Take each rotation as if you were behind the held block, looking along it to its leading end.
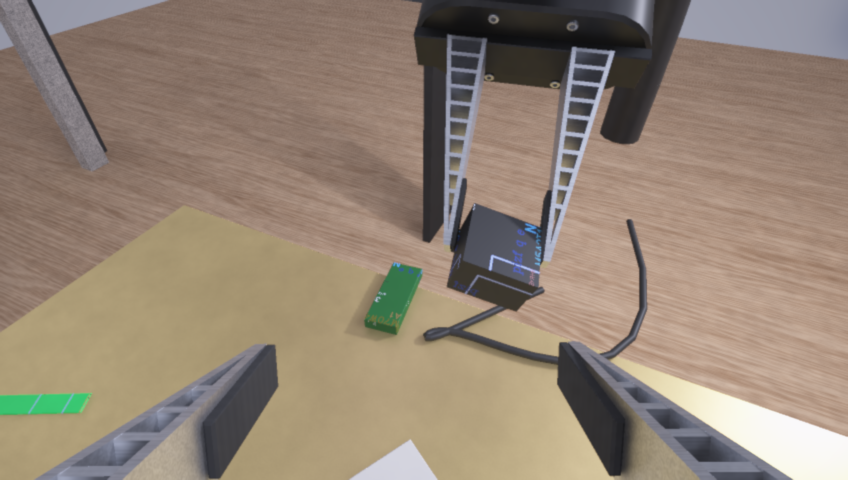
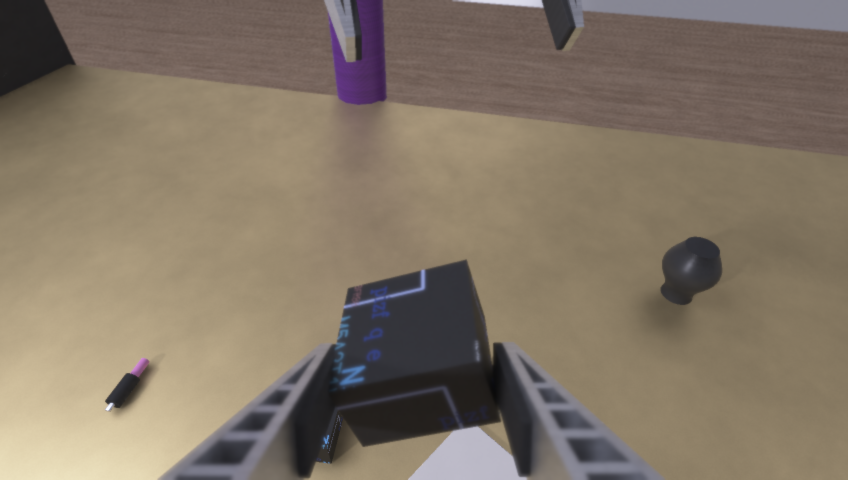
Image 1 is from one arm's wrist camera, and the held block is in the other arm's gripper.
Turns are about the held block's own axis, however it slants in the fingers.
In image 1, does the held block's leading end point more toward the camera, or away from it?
Toward
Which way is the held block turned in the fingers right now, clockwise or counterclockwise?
Counterclockwise
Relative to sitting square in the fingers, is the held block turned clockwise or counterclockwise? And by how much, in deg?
Counterclockwise, 16°
